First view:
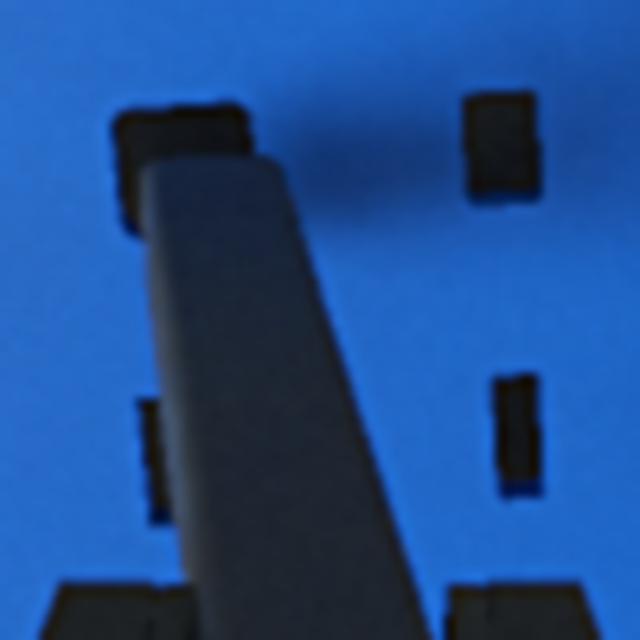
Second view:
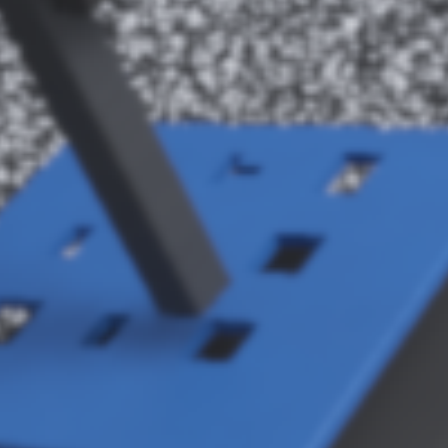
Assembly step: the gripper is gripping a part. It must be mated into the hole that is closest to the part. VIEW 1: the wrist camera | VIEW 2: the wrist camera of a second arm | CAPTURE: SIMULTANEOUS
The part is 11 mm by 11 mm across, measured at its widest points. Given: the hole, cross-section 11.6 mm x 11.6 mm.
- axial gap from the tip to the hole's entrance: 8 mm
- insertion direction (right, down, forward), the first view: [0.00, -0.27, 0.96]
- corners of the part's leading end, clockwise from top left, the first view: [140, 158], [283, 152], [284, 285], [143, 292]
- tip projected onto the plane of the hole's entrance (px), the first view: [217, 186]
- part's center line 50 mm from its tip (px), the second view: [66, 50]
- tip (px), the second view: [196, 298]
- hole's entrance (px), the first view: [185, 171]
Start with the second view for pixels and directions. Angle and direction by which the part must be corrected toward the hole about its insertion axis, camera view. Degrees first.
4° counterclockwise
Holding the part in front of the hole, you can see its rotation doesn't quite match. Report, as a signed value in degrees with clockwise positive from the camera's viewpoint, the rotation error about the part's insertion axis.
+4 degrees
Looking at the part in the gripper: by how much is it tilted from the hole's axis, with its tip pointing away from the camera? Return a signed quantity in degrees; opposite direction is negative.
-5
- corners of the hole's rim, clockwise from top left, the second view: [207, 317], [261, 322], [229, 364], [175, 358]
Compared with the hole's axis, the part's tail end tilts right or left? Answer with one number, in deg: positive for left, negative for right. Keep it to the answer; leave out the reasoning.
5
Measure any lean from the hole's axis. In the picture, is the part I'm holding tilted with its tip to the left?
No
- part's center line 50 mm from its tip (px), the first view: [283, 545]
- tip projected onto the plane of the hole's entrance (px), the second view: [211, 334]
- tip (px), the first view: [213, 222]
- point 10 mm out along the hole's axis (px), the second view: [199, 295]
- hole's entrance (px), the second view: [218, 340]
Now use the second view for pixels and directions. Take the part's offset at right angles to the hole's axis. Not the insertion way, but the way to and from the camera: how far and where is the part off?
3 mm too far from the camera
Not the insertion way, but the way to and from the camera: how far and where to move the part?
3 mm closer to the camera
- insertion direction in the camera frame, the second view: [0.30, 0.73, 0.61]
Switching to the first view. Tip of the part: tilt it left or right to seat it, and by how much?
Right by 7°
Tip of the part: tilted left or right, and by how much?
Left by 7°
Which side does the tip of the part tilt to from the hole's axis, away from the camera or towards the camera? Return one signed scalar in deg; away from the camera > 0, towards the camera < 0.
1
